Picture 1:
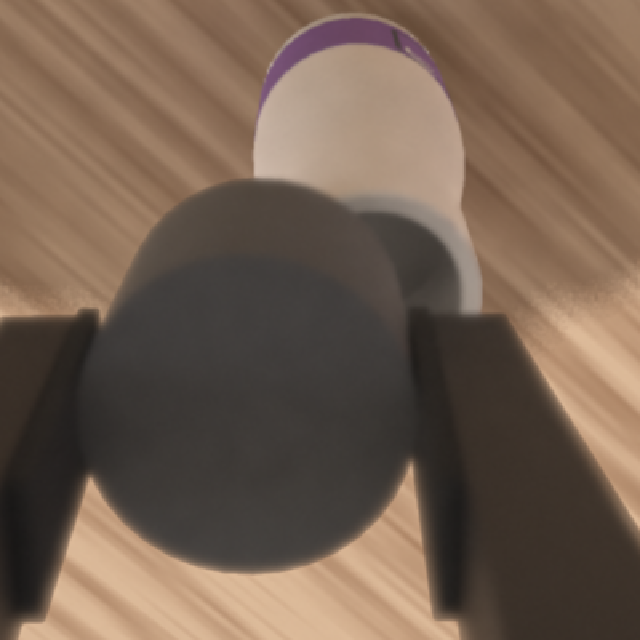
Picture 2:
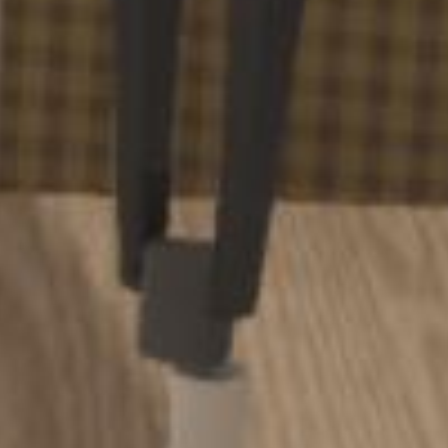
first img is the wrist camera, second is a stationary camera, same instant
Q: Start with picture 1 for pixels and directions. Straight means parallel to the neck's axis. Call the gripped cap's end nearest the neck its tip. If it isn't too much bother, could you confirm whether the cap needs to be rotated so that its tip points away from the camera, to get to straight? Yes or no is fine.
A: No
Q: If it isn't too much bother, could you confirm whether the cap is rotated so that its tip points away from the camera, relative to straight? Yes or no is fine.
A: Yes
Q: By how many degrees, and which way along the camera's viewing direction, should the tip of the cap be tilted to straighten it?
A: 3° toward the camera
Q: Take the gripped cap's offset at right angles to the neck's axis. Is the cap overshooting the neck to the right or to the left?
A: left
